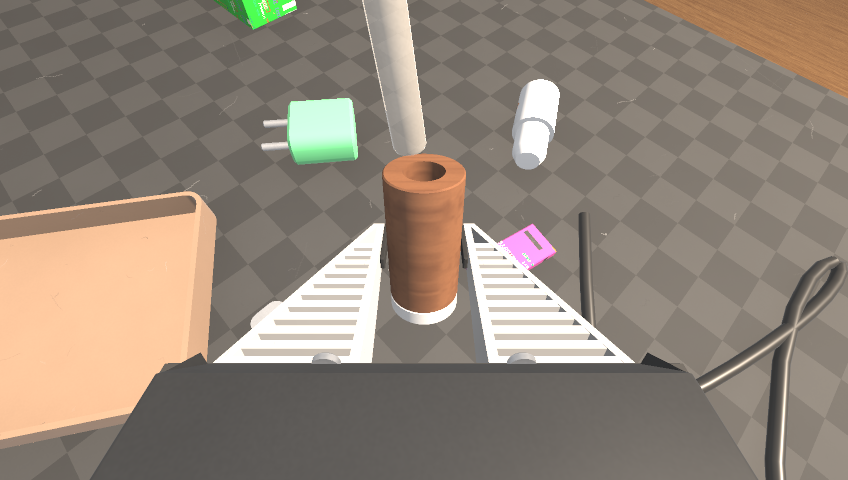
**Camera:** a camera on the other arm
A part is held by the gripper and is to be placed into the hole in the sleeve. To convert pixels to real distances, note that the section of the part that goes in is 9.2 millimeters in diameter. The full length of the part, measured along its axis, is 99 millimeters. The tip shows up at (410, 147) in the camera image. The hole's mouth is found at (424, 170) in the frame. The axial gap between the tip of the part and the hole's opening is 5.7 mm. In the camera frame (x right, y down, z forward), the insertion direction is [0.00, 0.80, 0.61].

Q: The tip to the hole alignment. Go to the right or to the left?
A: right
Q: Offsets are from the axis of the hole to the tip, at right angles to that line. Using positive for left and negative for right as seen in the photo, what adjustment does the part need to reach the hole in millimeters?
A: -3.7 mm
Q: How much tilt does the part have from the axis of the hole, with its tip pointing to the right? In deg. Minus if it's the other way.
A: 7
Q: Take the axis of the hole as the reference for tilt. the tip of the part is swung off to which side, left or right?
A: right
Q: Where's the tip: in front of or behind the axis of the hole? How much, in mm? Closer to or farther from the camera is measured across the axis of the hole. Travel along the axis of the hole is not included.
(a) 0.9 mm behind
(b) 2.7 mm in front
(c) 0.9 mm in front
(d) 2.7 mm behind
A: d
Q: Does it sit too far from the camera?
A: Yes.
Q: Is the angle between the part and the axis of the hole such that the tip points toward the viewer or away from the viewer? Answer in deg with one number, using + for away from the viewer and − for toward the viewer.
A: 8
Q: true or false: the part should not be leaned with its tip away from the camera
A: true
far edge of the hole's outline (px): (423, 161)
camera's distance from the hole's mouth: 10.5 cm
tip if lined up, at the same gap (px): (424, 151)
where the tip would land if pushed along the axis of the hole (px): (410, 166)
